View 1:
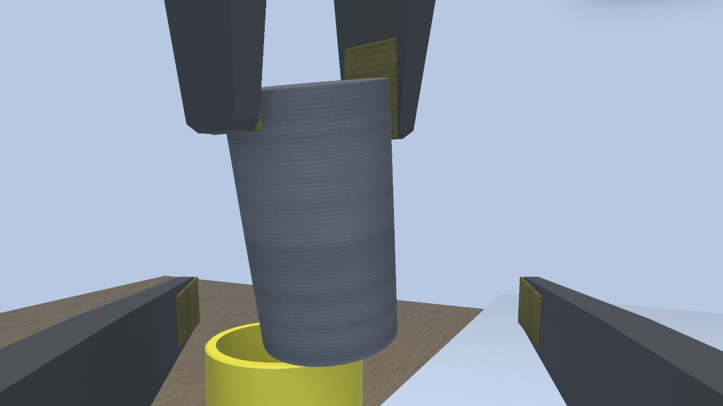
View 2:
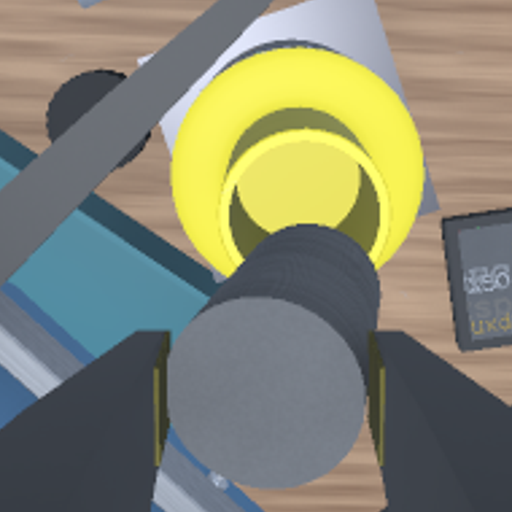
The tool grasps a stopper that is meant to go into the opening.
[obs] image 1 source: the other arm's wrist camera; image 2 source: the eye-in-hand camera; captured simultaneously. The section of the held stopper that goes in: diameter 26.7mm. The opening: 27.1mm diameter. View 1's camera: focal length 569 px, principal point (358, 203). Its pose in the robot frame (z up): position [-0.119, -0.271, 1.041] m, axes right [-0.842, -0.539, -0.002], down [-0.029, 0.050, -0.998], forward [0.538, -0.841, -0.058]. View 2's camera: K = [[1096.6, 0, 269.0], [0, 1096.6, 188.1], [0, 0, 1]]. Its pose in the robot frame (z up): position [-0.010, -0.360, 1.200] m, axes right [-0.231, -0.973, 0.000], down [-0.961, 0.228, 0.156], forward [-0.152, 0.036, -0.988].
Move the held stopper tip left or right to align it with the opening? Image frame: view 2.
left

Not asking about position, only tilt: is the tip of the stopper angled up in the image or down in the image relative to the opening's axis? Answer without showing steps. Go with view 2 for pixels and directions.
up

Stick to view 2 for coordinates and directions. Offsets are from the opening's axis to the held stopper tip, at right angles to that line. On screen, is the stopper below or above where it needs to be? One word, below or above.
below

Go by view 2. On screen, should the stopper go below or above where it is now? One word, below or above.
above

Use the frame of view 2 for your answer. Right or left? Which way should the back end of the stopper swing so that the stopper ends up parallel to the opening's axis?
right

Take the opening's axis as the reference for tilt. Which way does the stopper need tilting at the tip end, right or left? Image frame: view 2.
Left
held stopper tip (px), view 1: (330, 332)
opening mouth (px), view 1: (285, 339)
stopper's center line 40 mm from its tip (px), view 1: (308, 116)
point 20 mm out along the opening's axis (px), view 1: (284, 241)
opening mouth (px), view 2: (304, 215)
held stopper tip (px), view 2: (310, 291)
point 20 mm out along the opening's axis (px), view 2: (308, 238)
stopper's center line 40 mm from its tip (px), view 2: (269, 380)
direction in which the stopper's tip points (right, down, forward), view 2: [0.18, -0.22, 0.96]
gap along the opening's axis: 4 mm
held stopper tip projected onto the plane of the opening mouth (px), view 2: (309, 286)
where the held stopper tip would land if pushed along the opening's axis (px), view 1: (330, 353)
